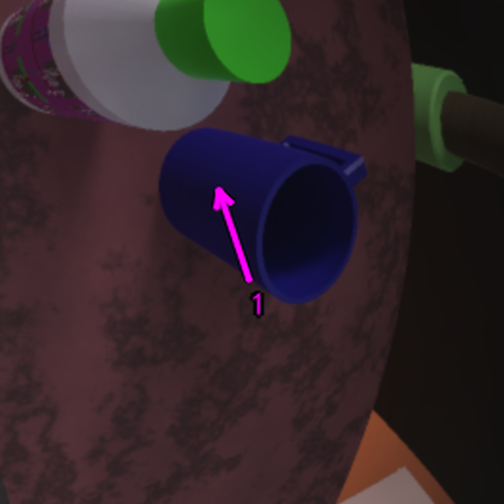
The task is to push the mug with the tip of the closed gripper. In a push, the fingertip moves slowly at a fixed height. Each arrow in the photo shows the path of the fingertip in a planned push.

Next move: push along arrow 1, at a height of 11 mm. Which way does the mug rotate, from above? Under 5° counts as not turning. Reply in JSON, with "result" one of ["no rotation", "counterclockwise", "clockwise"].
{"result": "clockwise"}
